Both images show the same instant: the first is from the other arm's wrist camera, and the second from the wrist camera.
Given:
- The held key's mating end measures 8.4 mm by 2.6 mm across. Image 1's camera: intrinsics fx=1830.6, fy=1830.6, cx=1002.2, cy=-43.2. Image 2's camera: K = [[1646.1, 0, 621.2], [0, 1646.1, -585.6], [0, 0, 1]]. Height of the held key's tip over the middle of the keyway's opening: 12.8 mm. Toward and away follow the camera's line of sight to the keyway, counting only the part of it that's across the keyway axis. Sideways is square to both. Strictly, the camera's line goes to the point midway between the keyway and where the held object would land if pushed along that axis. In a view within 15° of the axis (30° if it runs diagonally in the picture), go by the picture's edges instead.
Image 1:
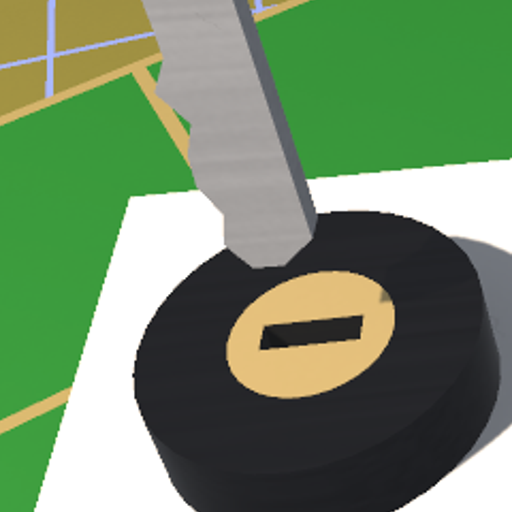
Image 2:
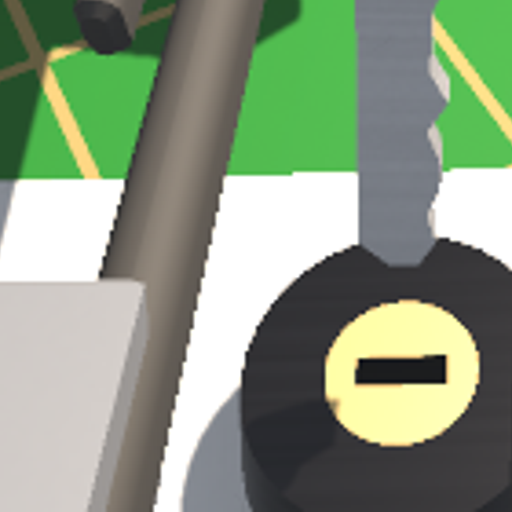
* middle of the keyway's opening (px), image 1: (311, 332)
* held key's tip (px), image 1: (271, 255)
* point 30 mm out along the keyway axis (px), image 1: (225, 85)
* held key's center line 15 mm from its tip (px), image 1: (225, 126)
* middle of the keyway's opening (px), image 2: (401, 370)
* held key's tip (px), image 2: (404, 253)
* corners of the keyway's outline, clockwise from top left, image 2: (356, 358), (448, 355), (448, 383), (354, 386)
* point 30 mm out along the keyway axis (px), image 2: (403, 137)
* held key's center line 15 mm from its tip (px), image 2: (405, 134)
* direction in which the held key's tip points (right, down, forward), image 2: [-0.06, 0.91, 0.40]
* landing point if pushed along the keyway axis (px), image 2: (404, 347)
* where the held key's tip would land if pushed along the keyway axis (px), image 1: (306, 353)
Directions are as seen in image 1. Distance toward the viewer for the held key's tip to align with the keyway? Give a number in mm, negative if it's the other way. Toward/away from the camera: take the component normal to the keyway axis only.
-2.2
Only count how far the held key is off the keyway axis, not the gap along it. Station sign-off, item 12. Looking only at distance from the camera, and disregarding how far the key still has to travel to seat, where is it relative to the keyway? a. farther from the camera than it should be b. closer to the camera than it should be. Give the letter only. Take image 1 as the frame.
b
